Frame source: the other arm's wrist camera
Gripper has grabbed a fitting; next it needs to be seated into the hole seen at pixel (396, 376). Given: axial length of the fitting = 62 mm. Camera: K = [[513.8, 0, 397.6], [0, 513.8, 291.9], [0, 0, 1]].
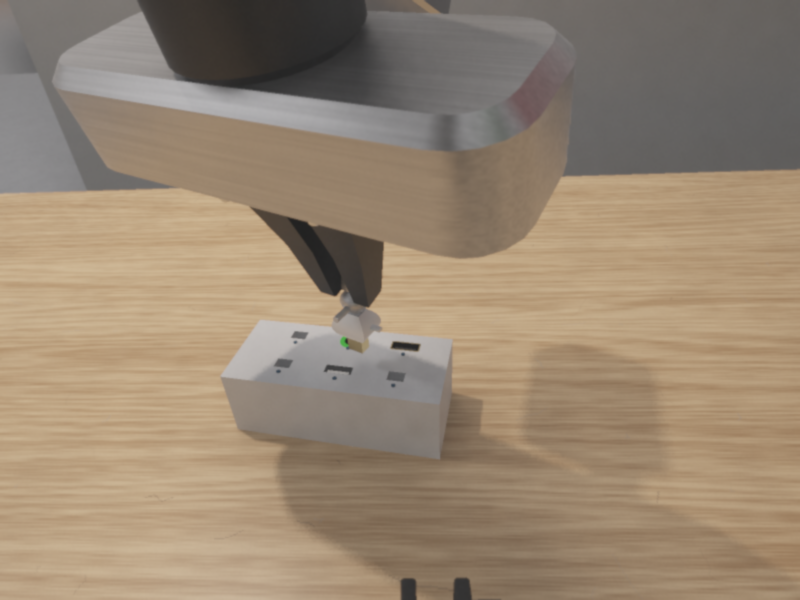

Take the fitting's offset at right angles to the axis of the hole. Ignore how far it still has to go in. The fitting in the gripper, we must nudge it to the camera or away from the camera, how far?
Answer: To the camera, 9.9 mm.
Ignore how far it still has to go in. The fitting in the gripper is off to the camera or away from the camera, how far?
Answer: Away from the camera, 9.9 mm.
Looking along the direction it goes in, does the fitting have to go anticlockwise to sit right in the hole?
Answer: Yes
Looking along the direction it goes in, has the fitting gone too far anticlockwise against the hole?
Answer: No
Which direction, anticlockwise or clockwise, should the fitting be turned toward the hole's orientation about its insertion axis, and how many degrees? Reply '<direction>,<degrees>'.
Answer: anticlockwise,18
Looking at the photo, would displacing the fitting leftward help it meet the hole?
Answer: No
